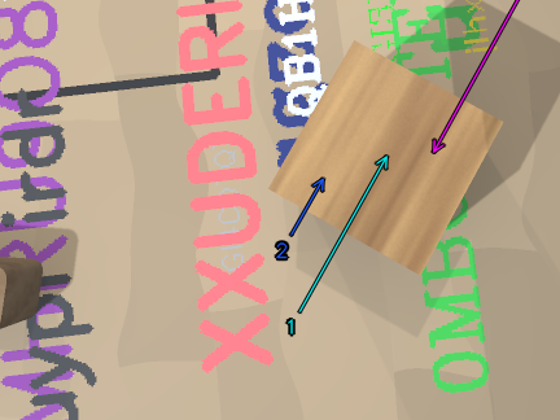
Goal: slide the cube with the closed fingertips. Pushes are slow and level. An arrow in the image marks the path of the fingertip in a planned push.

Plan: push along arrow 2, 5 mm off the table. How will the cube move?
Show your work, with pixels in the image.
The push goes from (291, 234) to (322, 179).
In the image, it goes mostly up.
The center of mass is at (388, 159).
The push's line passes left of the center of mass.
Pushing up, left of the center of mass, turns it clockwise.
Answer: It slides, and turns clockwise by about 10° (seen from above).
